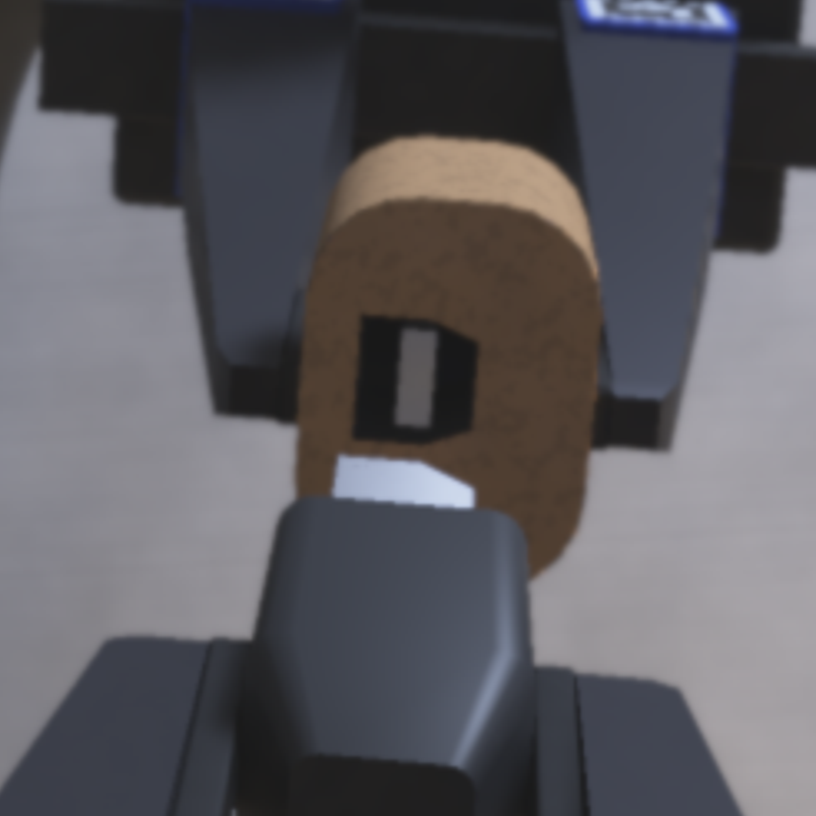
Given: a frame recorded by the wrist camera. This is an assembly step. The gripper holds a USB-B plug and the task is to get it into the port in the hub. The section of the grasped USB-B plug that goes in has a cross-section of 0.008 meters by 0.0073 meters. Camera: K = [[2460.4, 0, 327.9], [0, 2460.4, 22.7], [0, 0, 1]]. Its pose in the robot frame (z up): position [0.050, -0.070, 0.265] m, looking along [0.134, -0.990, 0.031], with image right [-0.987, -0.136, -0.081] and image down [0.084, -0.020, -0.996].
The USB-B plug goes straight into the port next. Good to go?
Yes. It's lined up and straight, so slide it straight in.
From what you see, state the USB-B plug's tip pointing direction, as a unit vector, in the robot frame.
[0.06, -0.98, 0.18]
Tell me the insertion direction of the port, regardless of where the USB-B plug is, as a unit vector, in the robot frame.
[0.06, -0.98, 0.18]
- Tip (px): (401, 530)
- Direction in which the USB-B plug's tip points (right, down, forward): [0.06, -0.16, 0.99]
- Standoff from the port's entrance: 26.5 mm
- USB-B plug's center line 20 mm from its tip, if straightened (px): (389, 687)
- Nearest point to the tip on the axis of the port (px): (405, 529)
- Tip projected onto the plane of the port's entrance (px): (412, 382)
